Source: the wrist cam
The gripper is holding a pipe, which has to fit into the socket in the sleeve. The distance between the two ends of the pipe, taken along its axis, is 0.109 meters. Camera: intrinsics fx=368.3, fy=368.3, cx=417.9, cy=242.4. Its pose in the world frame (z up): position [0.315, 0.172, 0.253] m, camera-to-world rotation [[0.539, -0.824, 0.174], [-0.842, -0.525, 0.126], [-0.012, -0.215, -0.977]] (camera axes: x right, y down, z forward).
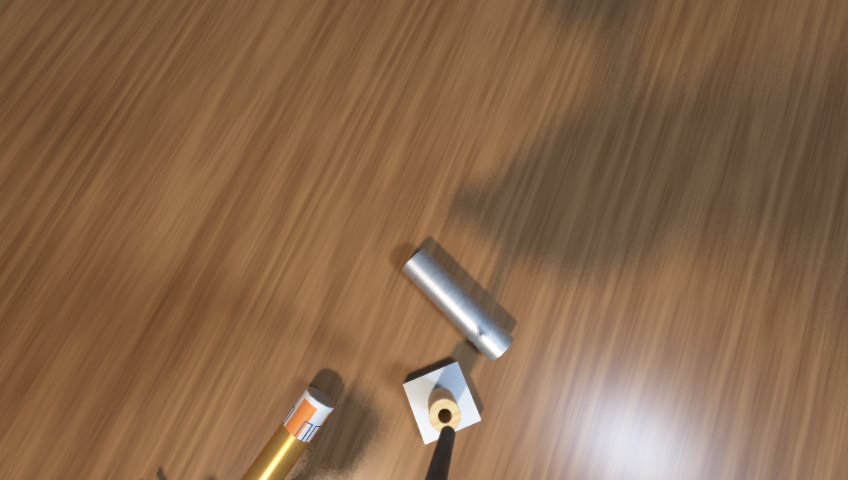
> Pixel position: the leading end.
(447, 433)
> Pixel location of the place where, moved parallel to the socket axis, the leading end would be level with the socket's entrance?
(443, 414)
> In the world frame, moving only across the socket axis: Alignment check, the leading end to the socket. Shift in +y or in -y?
-y
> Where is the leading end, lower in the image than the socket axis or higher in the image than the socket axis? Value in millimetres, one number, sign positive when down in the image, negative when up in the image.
-0.5
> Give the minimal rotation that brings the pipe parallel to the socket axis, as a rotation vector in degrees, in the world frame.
[7, 4, 0]
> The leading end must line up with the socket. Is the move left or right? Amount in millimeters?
right, 0.7 mm
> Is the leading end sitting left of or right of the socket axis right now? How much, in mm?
left, 0.7 mm
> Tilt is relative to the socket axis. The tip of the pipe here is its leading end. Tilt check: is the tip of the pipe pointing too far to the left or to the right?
right
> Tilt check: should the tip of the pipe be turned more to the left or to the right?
left
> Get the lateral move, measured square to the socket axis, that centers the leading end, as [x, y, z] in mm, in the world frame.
[-0.1, -0.9, 0.0]
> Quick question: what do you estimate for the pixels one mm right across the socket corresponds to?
1.9
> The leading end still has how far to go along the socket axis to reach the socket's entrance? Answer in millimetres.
Hard to tell from nearly end-on: about 16 to 38 mm. A side view would help.
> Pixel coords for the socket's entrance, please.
(444, 415)
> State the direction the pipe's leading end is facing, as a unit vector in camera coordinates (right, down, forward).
[0.15, 0.22, 0.96]
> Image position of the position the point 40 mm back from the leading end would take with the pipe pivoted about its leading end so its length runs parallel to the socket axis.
(455, 468)
